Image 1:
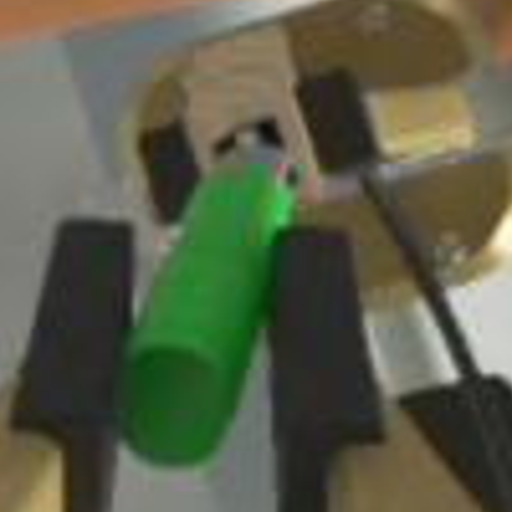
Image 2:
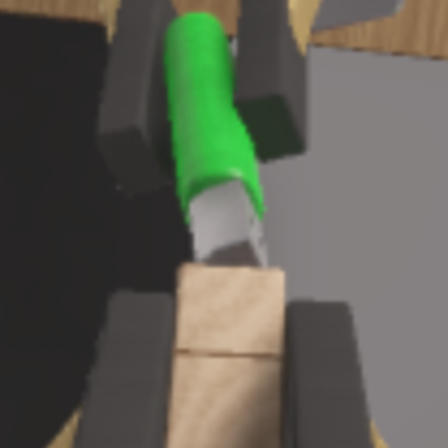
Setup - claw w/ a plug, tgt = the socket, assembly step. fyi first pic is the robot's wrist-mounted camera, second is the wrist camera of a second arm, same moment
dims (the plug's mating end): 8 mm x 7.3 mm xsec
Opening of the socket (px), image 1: [253, 159]
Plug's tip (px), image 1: [254, 179]
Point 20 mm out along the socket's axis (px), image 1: [257, 228]
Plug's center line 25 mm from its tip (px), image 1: [220, 270]
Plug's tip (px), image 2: [232, 270]
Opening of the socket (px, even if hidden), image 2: [230, 306]
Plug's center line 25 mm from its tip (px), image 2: [213, 148]
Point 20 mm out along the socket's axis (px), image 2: [236, 194]
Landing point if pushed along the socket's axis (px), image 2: [230, 306]
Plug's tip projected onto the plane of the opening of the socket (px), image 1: [253, 159]

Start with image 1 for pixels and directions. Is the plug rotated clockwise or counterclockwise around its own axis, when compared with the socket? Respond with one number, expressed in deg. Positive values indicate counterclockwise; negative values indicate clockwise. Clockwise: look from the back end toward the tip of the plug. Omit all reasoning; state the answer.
-21

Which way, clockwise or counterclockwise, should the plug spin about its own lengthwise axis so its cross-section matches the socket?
Counterclockwise

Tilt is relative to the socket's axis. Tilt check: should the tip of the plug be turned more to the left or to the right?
left

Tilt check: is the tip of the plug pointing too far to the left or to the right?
right

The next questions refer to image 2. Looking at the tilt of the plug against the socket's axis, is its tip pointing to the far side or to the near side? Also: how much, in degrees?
3° to the near side
